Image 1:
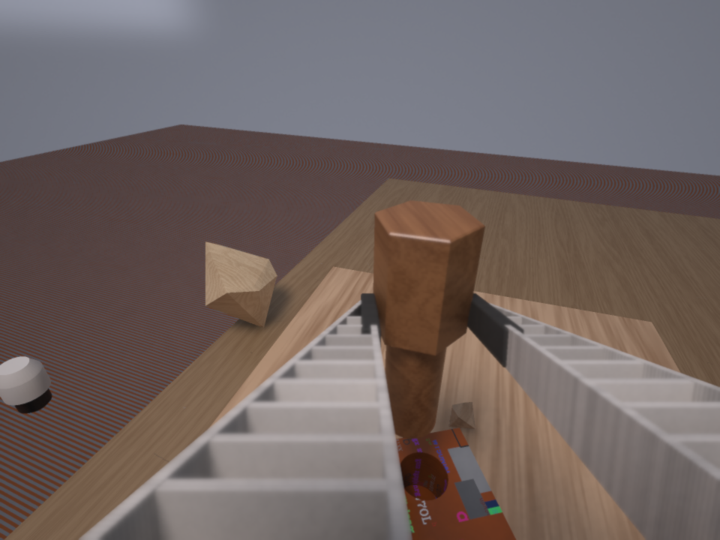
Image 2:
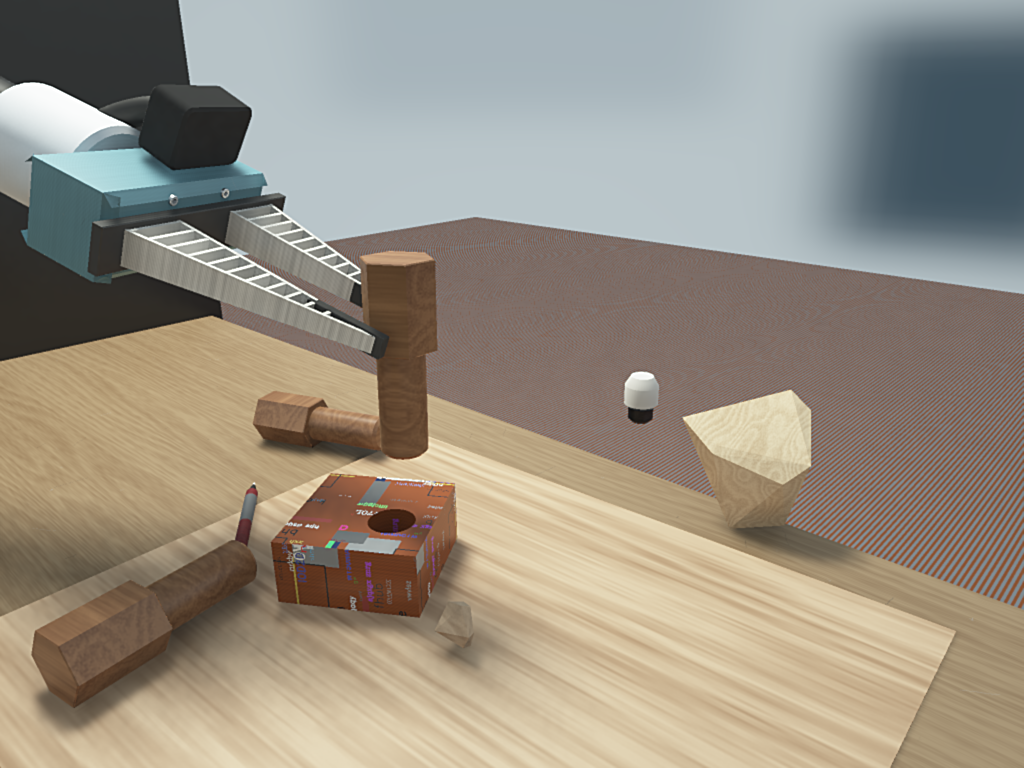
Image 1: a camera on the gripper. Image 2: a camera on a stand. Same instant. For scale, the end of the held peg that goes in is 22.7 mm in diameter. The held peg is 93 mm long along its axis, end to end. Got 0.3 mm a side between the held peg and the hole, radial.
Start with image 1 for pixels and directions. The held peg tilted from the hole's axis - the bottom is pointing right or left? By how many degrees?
1 degree right
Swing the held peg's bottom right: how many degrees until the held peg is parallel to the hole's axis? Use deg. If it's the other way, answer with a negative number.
-1
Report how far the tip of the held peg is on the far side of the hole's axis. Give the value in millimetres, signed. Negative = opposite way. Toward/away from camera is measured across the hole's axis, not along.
2
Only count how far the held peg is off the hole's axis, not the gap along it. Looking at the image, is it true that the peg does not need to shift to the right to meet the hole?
No
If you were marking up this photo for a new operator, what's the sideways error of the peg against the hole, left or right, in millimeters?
Left, 10 mm
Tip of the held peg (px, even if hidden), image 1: (408, 418)
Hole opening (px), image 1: (423, 475)
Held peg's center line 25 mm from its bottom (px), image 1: (412, 377)
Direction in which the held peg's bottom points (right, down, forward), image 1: [0.00, 0.87, 0.50]
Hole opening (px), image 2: (391, 520)
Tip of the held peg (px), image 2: (405, 451)
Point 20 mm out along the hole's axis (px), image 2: (389, 484)
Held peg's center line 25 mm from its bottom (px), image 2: (403, 402)
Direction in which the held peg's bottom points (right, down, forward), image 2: [-0.01, 0.94, 0.34]
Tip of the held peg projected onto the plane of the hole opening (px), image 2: (408, 513)
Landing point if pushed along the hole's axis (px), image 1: (403, 466)
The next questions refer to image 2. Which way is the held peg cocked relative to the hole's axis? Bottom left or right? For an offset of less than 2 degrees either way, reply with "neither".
neither
